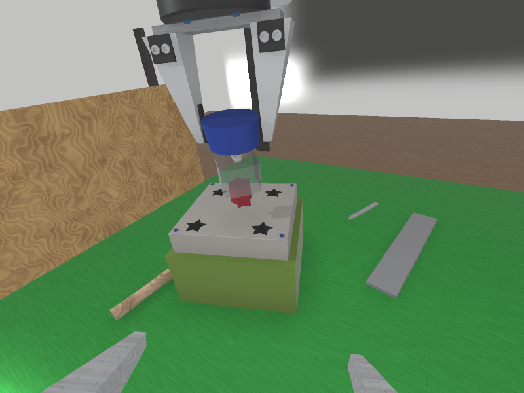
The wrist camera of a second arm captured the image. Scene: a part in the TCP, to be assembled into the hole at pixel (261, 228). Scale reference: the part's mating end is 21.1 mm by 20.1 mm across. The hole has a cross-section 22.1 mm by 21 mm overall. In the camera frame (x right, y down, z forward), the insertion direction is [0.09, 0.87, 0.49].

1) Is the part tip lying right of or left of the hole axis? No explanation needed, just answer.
Left
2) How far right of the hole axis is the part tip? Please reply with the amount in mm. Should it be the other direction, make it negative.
-15.0
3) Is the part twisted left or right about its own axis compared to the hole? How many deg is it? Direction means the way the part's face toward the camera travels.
Right, 27°
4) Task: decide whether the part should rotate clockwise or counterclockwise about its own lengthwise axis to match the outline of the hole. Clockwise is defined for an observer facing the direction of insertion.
Clockwise
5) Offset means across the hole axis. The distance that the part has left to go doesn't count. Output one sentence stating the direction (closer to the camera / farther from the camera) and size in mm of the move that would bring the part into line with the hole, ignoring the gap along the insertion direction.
Move it 26.2 mm closer to the camera.
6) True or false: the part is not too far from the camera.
False
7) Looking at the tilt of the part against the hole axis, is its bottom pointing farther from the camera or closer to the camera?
Farther
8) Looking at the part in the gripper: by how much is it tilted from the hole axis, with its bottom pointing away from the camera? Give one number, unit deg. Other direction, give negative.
5
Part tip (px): [242, 202]
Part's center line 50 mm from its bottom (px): [236, 156]
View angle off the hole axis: 54°
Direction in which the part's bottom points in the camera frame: [0.07, 0.82, 0.56]
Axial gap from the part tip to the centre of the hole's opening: 16.3 mm
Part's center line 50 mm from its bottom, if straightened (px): [235, 154]
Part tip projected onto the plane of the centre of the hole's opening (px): [244, 215]
